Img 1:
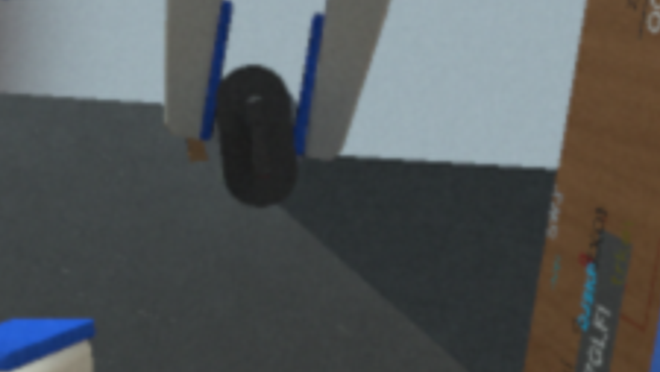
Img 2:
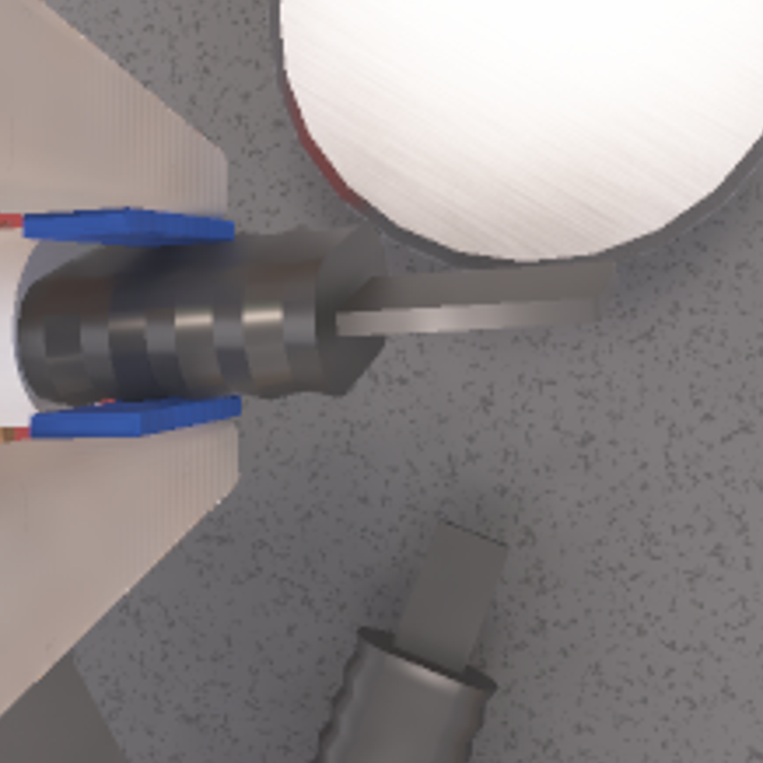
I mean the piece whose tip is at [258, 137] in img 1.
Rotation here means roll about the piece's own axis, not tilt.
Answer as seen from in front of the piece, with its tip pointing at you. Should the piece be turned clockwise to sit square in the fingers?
Yes

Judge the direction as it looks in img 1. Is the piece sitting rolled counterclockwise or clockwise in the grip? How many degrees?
Counterclockwise, 16°
